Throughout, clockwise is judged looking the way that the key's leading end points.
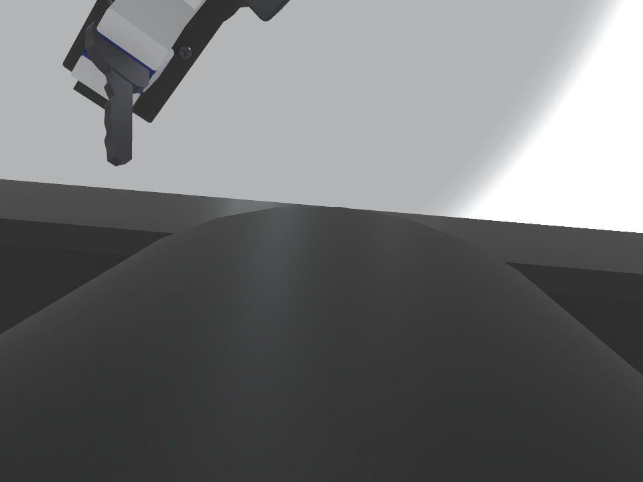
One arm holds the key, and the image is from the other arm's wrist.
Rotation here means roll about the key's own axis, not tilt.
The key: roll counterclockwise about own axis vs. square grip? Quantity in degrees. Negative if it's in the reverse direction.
16
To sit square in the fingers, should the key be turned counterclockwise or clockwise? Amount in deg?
16° clockwise
